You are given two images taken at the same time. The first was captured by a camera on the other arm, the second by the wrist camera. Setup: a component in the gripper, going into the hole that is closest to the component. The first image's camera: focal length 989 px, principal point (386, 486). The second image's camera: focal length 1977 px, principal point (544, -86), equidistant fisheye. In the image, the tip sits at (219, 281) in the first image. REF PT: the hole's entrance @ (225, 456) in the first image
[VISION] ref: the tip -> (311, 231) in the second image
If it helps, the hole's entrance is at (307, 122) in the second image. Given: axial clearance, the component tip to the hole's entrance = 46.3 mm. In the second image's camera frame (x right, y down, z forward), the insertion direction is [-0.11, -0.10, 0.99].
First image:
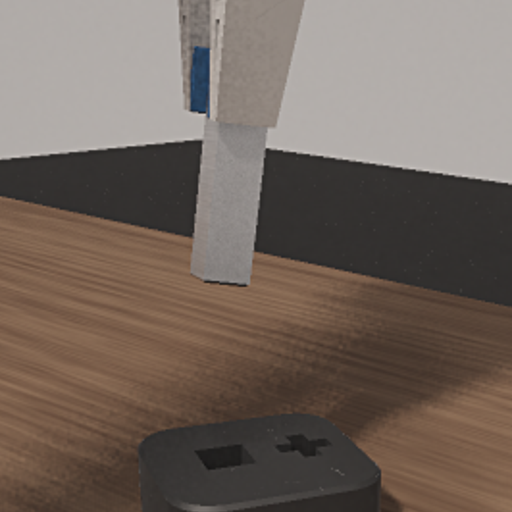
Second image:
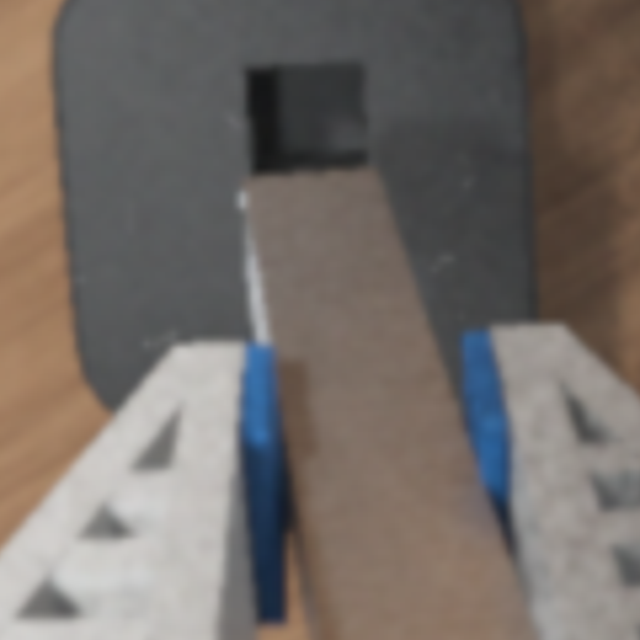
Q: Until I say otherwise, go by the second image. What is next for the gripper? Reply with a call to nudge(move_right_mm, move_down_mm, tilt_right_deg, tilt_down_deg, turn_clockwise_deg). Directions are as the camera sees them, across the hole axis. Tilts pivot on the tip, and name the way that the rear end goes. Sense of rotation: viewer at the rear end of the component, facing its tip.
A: nudge(-1.0, -0.2, -6, -10, 0)
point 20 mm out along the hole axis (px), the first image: (222, 385)
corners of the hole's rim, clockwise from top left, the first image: (193, 450), (241, 444), (257, 462), (207, 470)
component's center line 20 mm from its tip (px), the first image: (228, 197)
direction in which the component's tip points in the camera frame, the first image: [-0.15, 0.95, 0.28]
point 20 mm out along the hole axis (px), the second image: (304, 162)
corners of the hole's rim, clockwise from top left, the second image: (243, 66), (363, 60), (370, 177), (251, 184)
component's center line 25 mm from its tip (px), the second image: (344, 366)
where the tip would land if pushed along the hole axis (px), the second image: (315, 123)
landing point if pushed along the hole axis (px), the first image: (224, 455)
